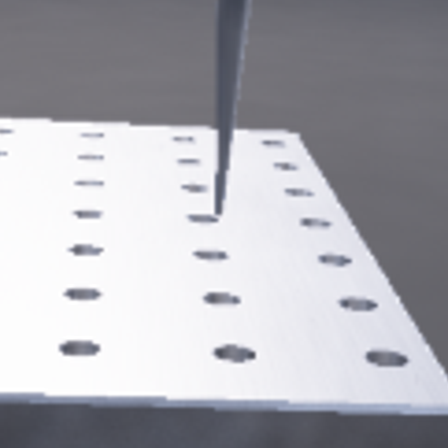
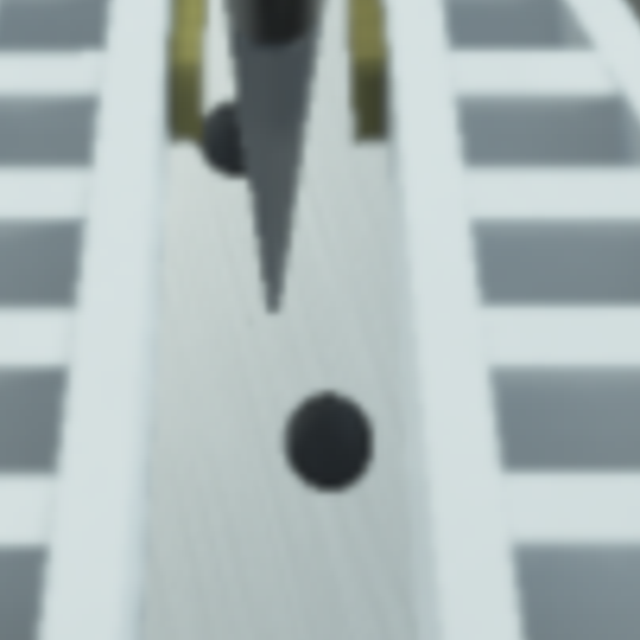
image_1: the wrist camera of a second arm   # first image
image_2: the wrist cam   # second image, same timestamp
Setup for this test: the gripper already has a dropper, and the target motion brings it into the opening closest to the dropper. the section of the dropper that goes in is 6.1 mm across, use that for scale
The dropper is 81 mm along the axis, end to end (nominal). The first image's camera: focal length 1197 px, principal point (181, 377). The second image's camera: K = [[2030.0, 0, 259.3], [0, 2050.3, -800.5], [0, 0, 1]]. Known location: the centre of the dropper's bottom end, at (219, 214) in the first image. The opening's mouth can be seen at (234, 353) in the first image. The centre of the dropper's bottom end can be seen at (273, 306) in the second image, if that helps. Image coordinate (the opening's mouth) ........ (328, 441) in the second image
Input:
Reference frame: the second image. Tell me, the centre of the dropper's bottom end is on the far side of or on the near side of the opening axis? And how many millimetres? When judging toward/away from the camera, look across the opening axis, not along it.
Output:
0 mm
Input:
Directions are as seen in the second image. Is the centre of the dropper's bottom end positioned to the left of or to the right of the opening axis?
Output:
Left
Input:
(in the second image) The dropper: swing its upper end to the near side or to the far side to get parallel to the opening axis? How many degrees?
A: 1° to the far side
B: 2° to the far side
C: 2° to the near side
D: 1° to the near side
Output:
B
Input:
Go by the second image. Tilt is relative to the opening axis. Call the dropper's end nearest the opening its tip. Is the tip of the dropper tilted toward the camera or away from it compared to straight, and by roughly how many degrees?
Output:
Away from the camera, 2°
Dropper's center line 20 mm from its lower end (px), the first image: (227, 88)
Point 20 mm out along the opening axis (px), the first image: (243, 237)
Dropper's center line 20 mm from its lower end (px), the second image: (273, 181)
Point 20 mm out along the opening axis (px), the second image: (332, 328)
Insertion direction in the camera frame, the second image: [0.01, 0.79, 0.62]
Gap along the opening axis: 23 mm
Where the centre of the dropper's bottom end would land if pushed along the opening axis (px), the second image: (274, 439)
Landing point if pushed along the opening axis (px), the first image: (209, 349)
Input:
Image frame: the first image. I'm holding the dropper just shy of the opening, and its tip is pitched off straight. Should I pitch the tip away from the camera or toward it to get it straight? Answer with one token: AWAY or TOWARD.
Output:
TOWARD
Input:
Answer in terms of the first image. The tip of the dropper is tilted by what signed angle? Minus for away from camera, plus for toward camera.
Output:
-2°
